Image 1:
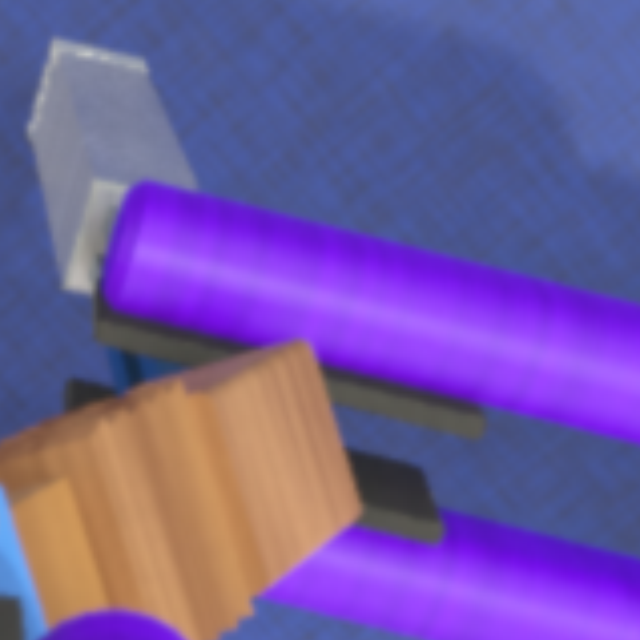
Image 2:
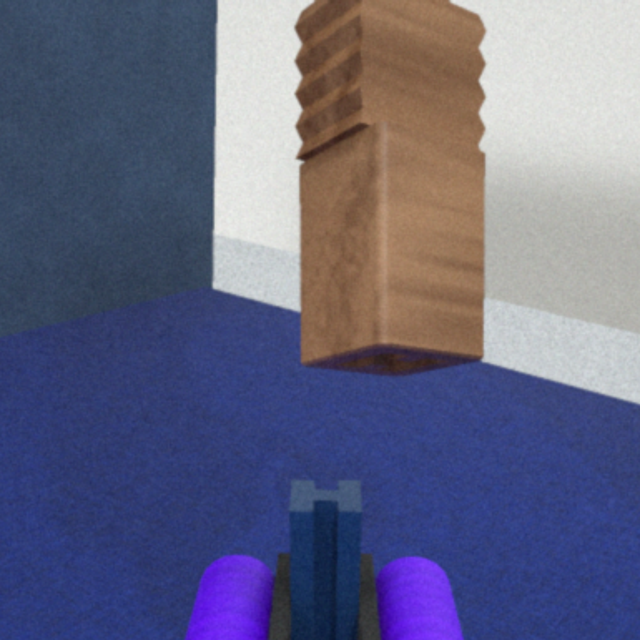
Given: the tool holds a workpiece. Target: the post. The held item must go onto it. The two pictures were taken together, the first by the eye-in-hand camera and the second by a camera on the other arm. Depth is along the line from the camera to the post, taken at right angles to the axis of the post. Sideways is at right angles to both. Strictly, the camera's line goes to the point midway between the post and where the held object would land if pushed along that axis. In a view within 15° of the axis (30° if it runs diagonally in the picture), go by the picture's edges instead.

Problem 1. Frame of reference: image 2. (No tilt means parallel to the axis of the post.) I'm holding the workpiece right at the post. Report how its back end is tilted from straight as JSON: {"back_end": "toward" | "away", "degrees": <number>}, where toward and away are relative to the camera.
{"back_end": "away", "degrees": 28}

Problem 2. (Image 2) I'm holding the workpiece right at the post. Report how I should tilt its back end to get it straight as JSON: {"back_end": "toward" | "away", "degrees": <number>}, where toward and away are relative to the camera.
{"back_end": "toward", "degrees": 28}

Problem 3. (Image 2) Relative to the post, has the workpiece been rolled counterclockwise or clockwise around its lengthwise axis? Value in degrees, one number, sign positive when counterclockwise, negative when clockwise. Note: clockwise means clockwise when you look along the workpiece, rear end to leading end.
37

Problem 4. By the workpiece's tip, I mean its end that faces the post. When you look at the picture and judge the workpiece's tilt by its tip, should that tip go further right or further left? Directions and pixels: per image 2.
The tip should go further left.

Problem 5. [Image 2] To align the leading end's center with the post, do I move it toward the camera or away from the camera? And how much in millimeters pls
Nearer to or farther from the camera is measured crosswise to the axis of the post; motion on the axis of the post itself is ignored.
Toward, 0.5 mm

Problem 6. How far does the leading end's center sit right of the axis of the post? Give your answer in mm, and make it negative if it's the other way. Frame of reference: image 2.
6.8
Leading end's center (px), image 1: (248, 451)
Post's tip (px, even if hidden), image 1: (201, 462)
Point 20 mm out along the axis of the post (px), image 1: (230, 553)
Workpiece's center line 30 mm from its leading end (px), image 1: (94, 548)
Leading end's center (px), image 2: (391, 363)
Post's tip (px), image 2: (325, 495)
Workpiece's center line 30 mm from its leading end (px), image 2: (390, 72)
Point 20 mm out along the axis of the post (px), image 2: (327, 322)
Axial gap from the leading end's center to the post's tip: 15.7 mm
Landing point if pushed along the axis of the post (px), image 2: (384, 494)
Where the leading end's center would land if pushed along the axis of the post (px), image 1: (224, 386)
